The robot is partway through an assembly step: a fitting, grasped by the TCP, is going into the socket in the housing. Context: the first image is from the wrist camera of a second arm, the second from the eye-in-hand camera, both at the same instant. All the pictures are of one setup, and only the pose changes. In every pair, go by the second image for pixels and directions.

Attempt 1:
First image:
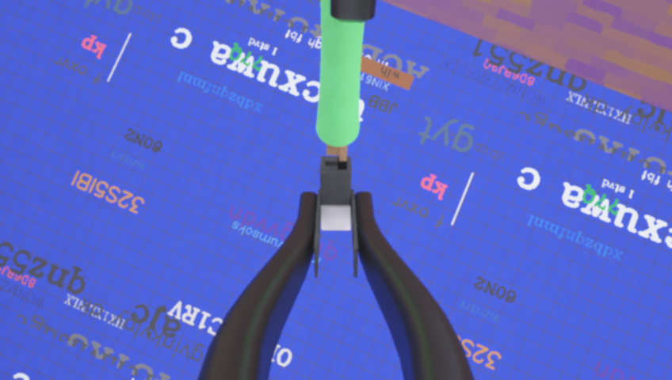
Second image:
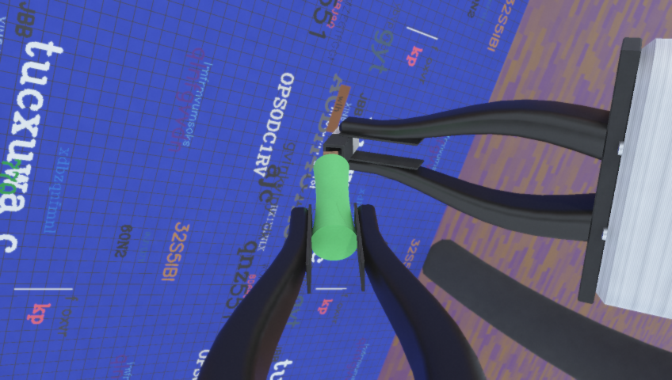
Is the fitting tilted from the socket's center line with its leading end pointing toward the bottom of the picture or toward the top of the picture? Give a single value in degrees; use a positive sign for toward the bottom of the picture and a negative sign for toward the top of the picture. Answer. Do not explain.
3
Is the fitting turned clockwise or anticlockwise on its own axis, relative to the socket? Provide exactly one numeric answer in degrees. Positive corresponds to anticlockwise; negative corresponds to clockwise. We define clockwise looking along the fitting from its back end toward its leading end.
0
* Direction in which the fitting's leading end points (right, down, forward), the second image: [-0.02, -0.41, 0.91]

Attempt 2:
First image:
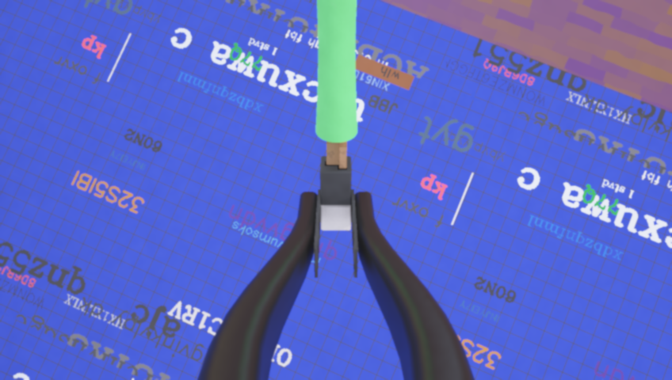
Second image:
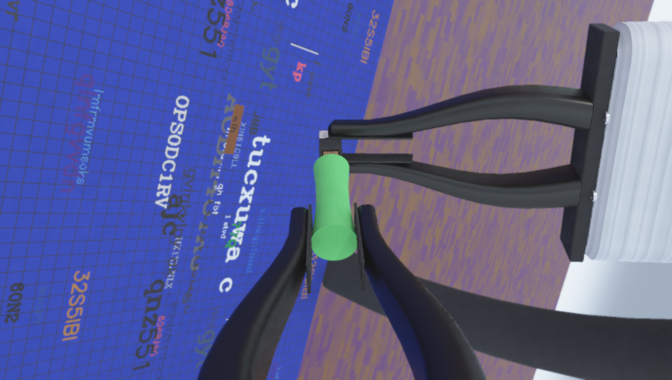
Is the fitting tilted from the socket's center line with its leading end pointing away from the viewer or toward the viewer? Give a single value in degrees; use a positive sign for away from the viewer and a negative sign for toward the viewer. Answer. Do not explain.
0
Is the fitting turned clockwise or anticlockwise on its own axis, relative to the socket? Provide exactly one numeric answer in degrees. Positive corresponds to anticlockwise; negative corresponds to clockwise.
0
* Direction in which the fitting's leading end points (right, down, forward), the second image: [-0.02, -0.41, 0.91]

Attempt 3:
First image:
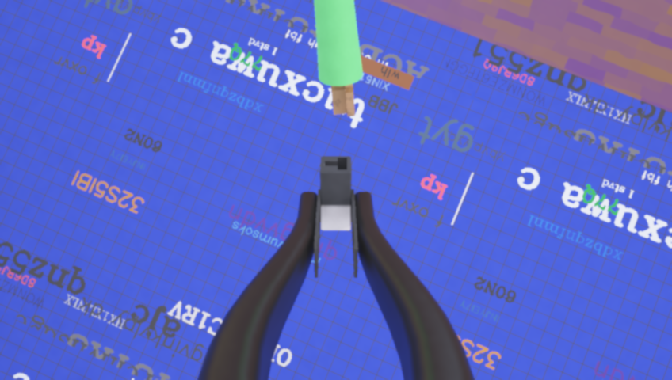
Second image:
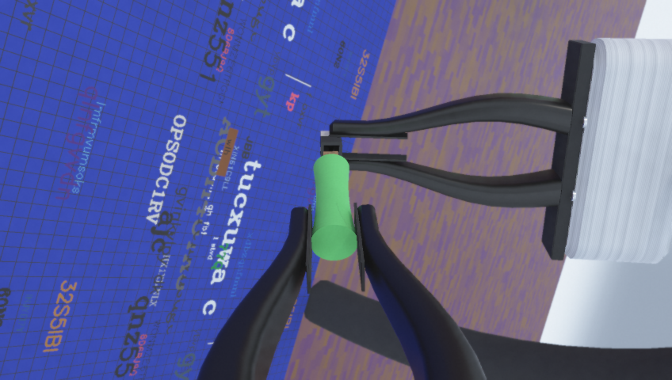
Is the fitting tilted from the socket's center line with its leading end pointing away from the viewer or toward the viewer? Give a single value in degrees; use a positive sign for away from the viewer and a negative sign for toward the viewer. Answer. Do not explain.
-5
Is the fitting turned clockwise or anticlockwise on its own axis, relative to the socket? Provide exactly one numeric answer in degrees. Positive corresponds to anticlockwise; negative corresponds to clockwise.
3
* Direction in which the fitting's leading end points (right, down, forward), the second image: [-0.02, -0.41, 0.91]
